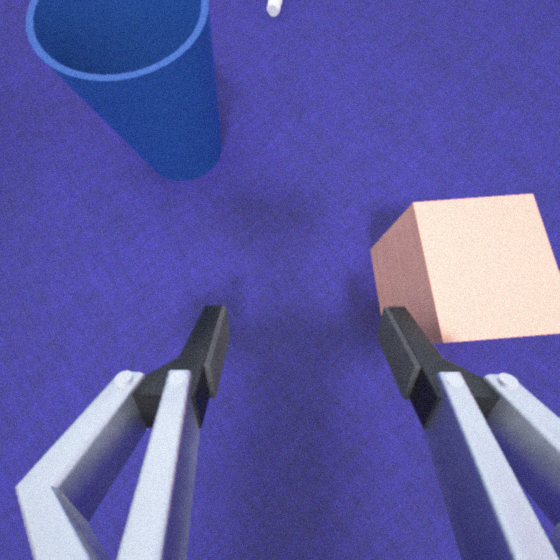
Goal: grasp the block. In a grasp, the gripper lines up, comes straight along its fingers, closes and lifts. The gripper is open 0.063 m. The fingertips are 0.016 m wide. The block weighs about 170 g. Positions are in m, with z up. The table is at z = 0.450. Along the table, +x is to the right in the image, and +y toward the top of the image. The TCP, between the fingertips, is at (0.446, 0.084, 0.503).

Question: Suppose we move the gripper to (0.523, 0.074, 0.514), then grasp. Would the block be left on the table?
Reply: Yes

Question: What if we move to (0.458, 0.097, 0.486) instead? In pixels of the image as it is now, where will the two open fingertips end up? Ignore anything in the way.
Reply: (260, 299) and (389, 300)

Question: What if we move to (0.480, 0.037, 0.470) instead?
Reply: (305, 425) and (433, 426)

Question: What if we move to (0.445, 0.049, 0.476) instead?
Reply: (233, 400) and (364, 401)

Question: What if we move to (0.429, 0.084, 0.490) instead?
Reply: (197, 323) and (333, 324)

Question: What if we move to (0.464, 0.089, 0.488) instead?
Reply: (272, 314) and (406, 315)

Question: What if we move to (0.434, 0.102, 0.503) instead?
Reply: (202, 280) and (347, 281)

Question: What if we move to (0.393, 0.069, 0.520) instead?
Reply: (62, 362) and (246, 363)
